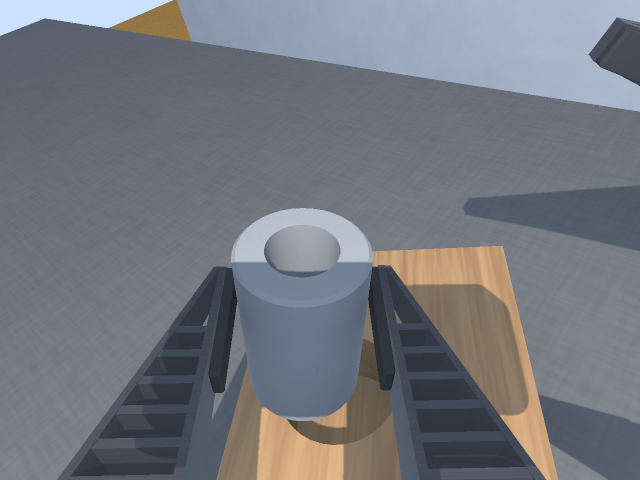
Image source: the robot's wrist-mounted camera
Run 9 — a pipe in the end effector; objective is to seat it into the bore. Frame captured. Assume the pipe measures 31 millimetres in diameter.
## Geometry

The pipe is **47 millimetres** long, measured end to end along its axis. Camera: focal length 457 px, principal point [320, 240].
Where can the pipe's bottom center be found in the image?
[304, 369]

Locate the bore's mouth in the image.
[338, 384]

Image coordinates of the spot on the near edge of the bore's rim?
[358, 440]

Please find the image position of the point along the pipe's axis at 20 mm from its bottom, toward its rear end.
[303, 326]

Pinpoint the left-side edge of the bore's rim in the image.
[281, 405]

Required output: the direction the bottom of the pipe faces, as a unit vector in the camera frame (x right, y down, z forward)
[-0.01, 0.74, 0.67]

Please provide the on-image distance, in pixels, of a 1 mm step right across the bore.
3.3

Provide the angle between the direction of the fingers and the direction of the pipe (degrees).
90.0

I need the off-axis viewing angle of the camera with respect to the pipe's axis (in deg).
32.0

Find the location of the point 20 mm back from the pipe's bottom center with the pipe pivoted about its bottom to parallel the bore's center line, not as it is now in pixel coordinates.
[288, 327]

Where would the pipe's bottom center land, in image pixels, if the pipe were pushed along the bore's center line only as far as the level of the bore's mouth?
[311, 388]

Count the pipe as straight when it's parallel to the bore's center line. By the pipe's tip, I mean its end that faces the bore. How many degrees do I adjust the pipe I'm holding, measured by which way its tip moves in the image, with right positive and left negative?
10.8°

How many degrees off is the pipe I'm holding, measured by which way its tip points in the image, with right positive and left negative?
-10.8°

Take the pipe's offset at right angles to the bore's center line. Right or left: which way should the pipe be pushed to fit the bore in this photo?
It should be pushed to the right.

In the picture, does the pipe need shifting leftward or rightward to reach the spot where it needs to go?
It needs shifting rightward.
